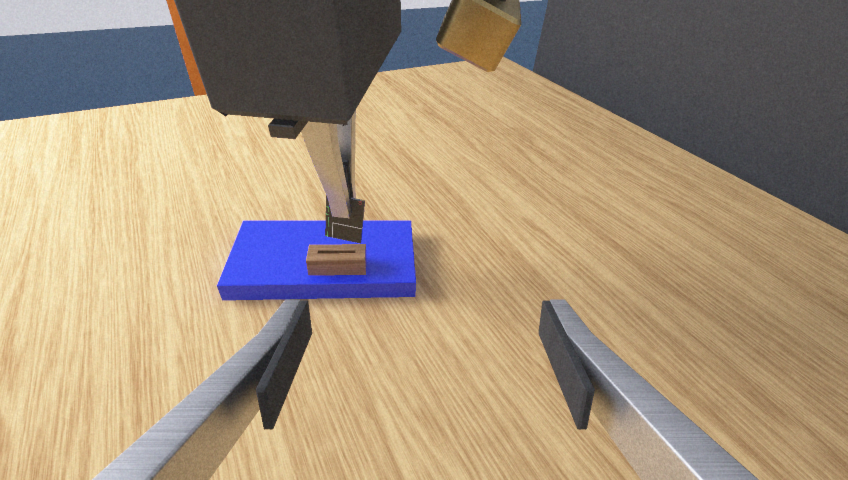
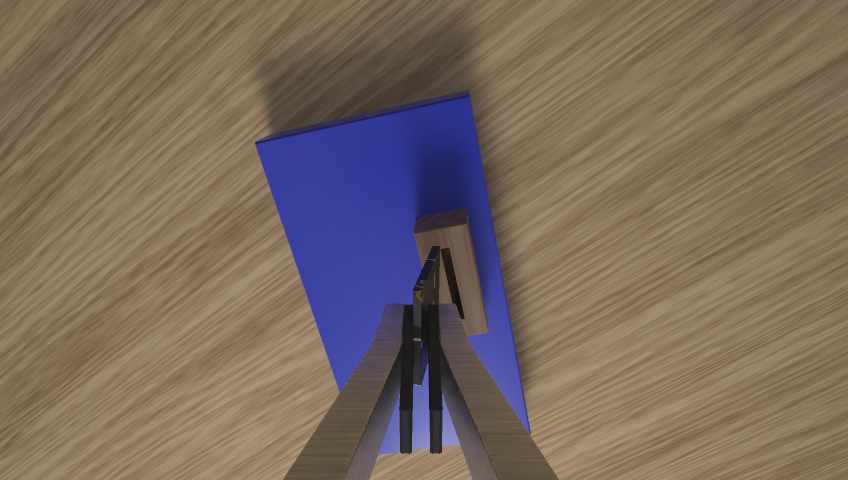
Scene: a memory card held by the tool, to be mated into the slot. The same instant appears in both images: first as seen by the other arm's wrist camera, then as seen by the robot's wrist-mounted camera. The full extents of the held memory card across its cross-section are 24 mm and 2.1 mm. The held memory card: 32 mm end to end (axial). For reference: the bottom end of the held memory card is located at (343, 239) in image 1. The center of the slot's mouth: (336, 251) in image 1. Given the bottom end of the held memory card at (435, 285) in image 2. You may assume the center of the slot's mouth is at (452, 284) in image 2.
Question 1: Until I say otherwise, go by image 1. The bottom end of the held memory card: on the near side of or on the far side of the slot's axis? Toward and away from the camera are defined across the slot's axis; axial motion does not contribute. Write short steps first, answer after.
Image 1: leading end at (343, 239), slot at (336, 251)
Image 2: leading end at (435, 285), slot at (452, 284)
Let g be the gap along the axis, d the offset away from image 1's camera, and s the offset to the right in image 1
s ≈ 5.0 mm
In image 1 it looks 7.8 mm out along the axis: 0.74 g + 0.67 d - 0.01 s = 7.8
In image 2 it looks -4.9 mm across the axis (right is positive): -0.95 d - 0.3 s = -4.9
Solving: g = 7.4 mm, d = 3.6 mm
Answer: Far side

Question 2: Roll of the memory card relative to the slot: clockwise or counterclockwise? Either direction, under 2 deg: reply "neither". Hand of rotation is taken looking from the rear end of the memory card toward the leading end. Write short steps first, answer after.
Across its leading end, its midline runs from (325, 235) to (361, 242)
Matched to the slot, that would run from (324, 237) to (361, 240)
So it's rolled about 13° clockwise
Answer: Clockwise

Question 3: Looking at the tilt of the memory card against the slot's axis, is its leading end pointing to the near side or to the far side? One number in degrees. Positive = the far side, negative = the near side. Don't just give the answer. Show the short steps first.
If it were straight, the memory card would be seen about 49° from end-on
It's seen about 54° from end-on
Its rear end leans 54 - 49 = 5° to the far side, so its leading end points to the near side
Answer: -5
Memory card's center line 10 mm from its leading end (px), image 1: (344, 226)
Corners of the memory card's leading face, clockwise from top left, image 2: (432, 245), (440, 245), (438, 323), (431, 323)
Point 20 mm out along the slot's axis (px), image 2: (453, 319)
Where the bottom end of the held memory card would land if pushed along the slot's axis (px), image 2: (436, 274)
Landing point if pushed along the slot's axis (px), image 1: (344, 247)

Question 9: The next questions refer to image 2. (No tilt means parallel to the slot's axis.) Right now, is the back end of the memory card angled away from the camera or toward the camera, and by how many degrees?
Toward the camera, 5 degrees

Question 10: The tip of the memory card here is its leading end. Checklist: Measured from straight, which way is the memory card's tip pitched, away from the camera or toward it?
The tip is pitched 5° away from the camera.

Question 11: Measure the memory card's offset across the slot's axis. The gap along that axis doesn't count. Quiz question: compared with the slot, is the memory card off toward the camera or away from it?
Toward it

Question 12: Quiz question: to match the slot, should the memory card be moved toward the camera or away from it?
Away from it

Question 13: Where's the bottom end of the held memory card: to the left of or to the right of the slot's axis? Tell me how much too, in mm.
Left, 5.0 mm

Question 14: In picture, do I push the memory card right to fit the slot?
Yes
